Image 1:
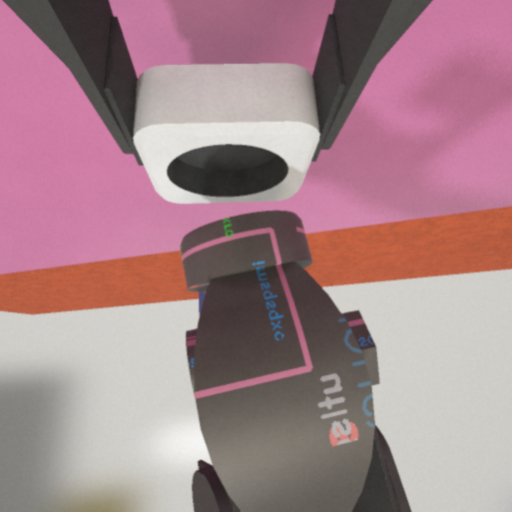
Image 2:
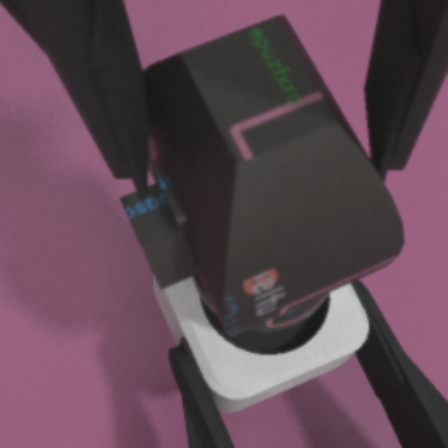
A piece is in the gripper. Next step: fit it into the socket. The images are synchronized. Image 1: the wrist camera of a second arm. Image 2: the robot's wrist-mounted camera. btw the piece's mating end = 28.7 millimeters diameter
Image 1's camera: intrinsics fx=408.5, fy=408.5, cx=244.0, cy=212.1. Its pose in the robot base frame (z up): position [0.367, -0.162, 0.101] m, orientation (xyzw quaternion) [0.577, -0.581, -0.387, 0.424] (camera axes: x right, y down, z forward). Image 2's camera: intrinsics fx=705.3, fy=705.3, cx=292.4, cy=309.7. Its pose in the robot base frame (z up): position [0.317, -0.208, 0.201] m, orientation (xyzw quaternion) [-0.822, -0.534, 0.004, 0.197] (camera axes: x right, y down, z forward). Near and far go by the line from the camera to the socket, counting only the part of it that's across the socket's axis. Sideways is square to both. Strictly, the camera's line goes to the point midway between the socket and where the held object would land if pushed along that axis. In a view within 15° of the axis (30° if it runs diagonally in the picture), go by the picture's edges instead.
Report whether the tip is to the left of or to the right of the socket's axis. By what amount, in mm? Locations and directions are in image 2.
left, 3 mm

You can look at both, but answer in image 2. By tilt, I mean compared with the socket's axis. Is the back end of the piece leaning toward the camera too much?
Yes
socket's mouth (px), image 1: [228, 174]
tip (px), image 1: [240, 230]
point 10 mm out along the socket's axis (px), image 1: [229, 213]
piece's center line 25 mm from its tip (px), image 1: [264, 340]
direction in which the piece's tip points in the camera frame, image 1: [-0.21, -0.94, 0.27]
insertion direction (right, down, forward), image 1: [-0.04, -0.94, 0.34]
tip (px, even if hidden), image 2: [264, 265]
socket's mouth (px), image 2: [265, 290]
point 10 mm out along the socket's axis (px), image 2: [274, 273]
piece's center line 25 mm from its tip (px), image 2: [262, 207]
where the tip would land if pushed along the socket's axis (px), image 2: [253, 289]
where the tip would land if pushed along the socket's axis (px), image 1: [238, 176]
